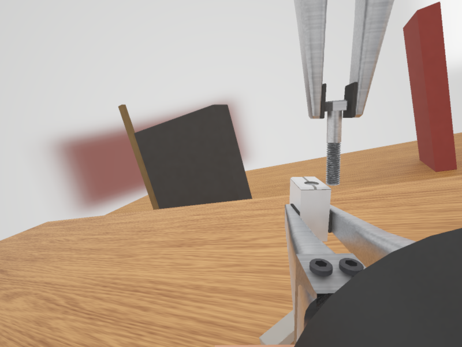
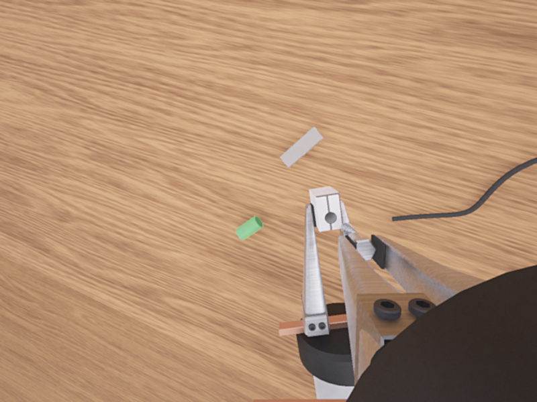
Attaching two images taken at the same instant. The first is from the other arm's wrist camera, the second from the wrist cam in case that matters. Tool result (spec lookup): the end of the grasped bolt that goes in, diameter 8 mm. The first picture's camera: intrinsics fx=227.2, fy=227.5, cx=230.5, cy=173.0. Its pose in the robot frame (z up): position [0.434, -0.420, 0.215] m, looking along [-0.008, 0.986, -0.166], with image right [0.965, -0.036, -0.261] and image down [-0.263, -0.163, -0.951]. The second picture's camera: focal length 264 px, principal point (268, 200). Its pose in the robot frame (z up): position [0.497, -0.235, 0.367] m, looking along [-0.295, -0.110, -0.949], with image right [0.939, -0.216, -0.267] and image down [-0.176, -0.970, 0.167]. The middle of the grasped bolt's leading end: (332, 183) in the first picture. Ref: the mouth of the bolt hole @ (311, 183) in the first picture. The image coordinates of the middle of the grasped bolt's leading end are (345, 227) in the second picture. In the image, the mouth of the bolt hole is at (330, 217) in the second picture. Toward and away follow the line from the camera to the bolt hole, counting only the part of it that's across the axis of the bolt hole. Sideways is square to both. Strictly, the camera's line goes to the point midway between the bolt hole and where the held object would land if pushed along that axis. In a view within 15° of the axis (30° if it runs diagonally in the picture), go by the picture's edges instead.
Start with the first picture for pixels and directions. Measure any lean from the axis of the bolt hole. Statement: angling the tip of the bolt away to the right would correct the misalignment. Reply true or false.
false
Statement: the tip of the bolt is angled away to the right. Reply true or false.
true
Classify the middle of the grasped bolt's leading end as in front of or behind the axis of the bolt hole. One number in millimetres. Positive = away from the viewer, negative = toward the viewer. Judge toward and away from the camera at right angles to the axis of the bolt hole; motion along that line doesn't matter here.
-4.1
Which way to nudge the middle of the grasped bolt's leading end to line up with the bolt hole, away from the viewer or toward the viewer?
Away
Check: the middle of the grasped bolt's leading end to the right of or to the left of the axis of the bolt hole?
Right
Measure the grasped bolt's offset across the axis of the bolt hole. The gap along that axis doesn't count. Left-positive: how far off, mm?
-12.2 mm
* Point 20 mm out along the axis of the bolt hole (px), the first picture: (313, 152)
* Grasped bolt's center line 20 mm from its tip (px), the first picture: (333, 150)
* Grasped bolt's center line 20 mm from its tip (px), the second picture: (352, 235)
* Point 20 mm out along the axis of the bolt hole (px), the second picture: (336, 225)
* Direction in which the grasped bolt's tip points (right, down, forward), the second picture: [0.07, -0.19, 0.98]
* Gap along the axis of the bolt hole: 1.6 mm
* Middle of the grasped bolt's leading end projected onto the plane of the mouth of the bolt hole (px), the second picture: (345, 226)
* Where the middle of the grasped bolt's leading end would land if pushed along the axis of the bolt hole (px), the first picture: (332, 186)
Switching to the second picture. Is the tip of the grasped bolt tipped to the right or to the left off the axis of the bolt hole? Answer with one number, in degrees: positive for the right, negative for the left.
+3
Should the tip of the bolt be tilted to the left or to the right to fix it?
The tip should be tilted to the left.
